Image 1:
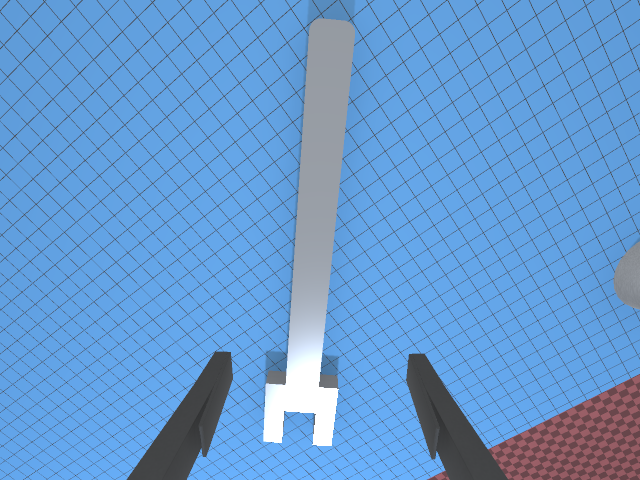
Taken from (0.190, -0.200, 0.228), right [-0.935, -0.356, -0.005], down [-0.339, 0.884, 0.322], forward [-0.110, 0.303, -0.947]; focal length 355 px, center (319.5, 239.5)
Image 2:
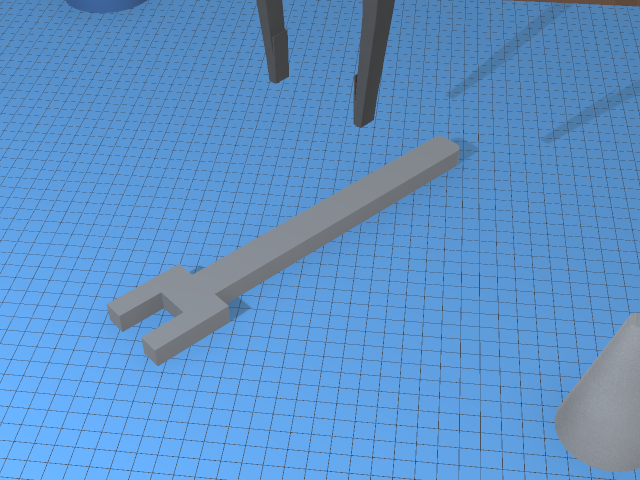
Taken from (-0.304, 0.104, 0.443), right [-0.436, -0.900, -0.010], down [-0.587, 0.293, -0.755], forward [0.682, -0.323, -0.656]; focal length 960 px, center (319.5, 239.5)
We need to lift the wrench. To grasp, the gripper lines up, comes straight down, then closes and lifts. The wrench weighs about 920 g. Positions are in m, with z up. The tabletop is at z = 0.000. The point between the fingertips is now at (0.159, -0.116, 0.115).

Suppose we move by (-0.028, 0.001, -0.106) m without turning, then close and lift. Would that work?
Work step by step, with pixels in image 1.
Open fingertips: (309, 276) and (409, 277)
Their height above the table: 0.009 m
Way in: a finger hits the wrench at (309, 287).
Answer: No.

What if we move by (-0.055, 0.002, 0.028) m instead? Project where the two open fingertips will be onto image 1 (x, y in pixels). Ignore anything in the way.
(370, 475) and (575, 477)

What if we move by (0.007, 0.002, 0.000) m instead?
(211, 363) and (387, 365)
